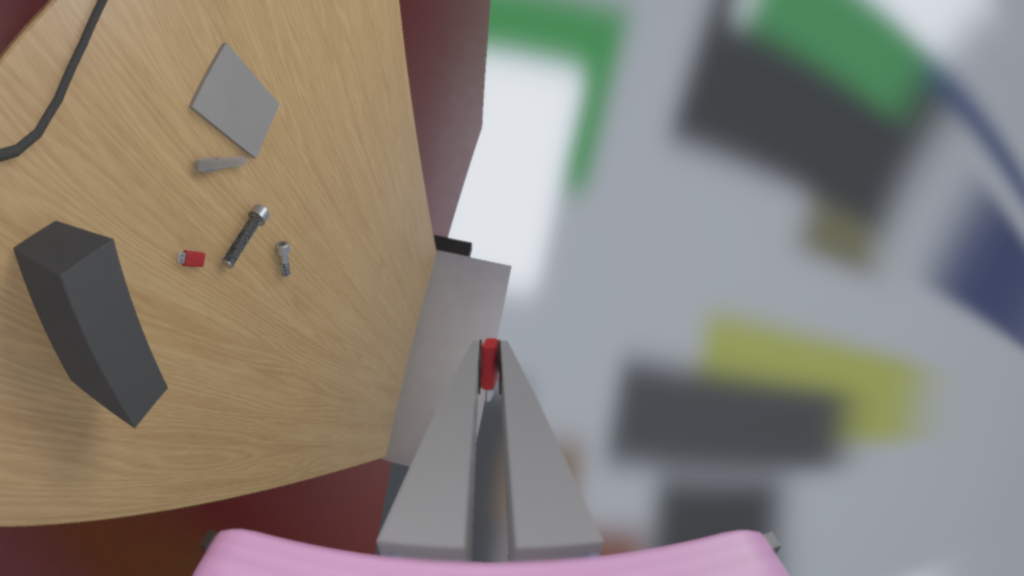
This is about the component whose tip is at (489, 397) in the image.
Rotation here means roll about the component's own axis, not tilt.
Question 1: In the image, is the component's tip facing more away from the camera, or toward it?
away
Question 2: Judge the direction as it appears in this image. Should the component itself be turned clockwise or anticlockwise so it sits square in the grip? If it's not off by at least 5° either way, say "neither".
anticlockwise
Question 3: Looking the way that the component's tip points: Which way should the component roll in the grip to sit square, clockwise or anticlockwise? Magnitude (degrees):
14° anticlockwise
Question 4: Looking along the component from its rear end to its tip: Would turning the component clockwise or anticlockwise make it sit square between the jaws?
anticlockwise
